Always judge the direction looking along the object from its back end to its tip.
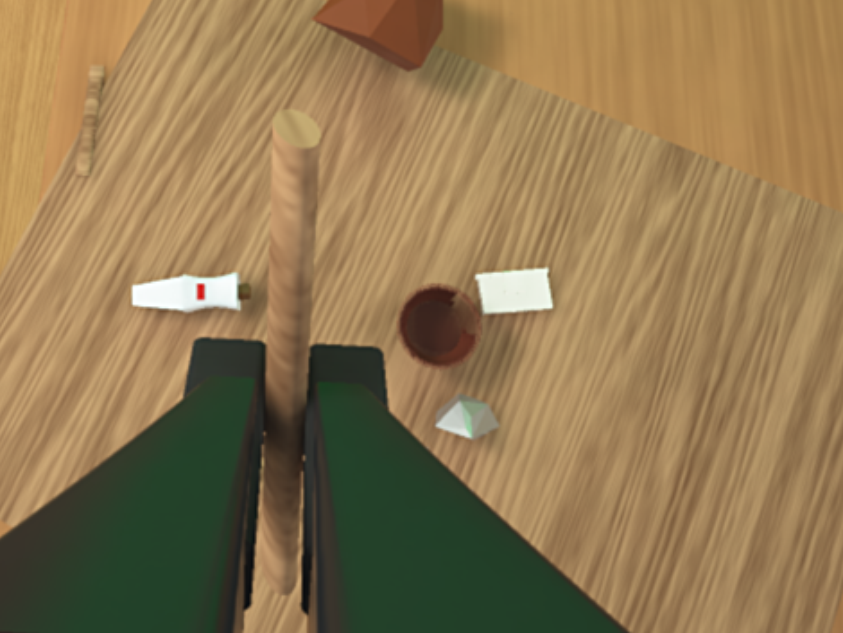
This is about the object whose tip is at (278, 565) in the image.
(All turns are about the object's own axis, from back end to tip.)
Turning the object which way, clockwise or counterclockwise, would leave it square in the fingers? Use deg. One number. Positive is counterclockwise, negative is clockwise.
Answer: -16
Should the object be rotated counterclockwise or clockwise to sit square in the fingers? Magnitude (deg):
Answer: clockwise, 16°
